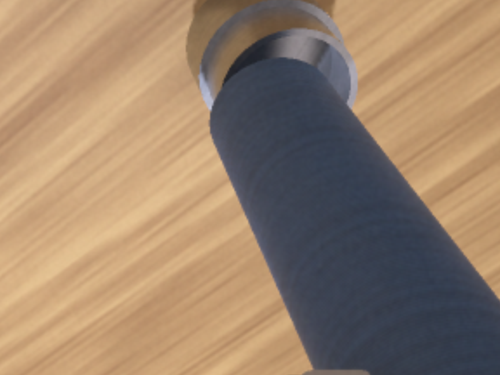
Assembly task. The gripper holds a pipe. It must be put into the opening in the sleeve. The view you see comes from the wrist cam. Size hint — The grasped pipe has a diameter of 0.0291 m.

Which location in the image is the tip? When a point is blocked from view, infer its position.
(272, 116)
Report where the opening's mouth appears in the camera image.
(288, 94)
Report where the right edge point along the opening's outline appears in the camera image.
(349, 94)
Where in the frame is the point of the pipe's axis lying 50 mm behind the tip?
(339, 229)
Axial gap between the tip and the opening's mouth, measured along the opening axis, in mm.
8.1 mm
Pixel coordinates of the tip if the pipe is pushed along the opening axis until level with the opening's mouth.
(263, 102)
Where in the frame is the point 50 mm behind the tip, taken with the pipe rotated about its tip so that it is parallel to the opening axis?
(339, 230)
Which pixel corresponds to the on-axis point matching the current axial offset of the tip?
(297, 108)
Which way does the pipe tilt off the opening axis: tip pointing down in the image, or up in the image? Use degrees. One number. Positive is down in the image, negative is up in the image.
0
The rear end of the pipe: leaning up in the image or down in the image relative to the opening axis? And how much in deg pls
0°
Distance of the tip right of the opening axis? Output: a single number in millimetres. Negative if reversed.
-5.6
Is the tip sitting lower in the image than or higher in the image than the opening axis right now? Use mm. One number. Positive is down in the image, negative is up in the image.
2.1
